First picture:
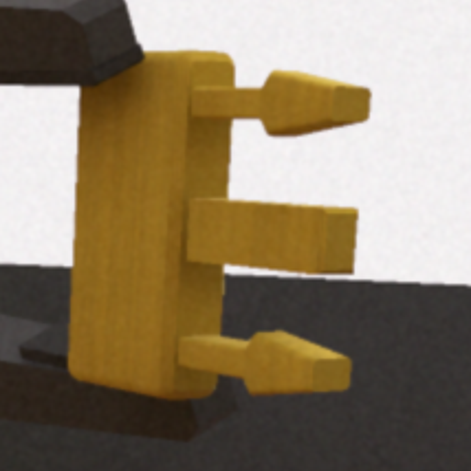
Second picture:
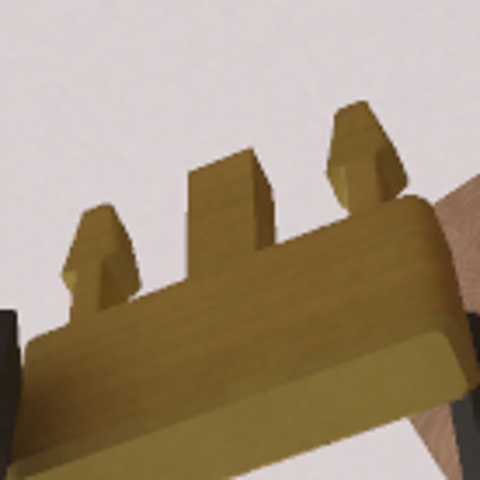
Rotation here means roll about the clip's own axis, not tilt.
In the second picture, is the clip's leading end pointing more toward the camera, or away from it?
away
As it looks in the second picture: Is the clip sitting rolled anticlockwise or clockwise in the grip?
anticlockwise
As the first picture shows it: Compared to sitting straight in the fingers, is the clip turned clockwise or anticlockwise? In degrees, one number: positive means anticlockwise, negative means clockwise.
-24
